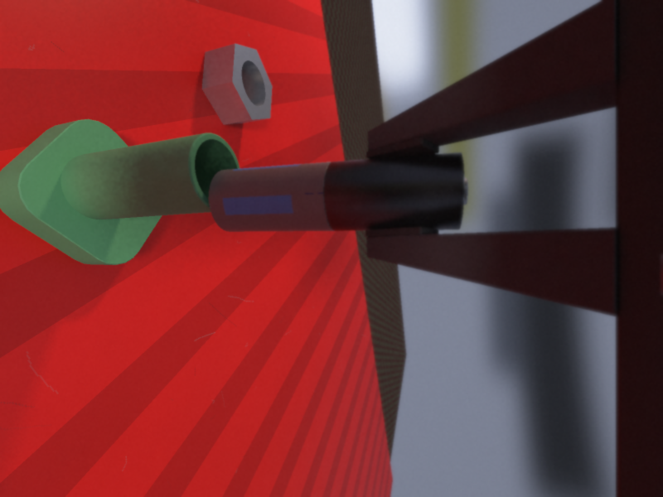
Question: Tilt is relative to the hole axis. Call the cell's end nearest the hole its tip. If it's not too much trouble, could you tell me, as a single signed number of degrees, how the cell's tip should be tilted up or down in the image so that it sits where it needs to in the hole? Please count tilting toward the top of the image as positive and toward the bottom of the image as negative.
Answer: -2.1°
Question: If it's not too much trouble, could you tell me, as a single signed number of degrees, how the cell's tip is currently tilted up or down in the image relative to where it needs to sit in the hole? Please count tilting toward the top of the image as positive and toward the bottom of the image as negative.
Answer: +2.1°
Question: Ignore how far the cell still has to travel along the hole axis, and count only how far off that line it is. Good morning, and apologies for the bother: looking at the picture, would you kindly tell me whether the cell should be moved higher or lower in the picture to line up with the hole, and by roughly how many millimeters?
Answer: Higher, by 8.4 mm
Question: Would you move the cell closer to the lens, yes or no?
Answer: Yes
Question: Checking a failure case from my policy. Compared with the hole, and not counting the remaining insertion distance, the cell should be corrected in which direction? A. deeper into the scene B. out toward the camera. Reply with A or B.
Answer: B
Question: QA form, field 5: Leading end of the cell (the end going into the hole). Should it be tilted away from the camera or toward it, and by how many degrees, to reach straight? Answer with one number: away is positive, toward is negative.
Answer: 2.8°
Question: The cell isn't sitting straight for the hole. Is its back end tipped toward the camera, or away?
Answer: Away
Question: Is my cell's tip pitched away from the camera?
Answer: No.
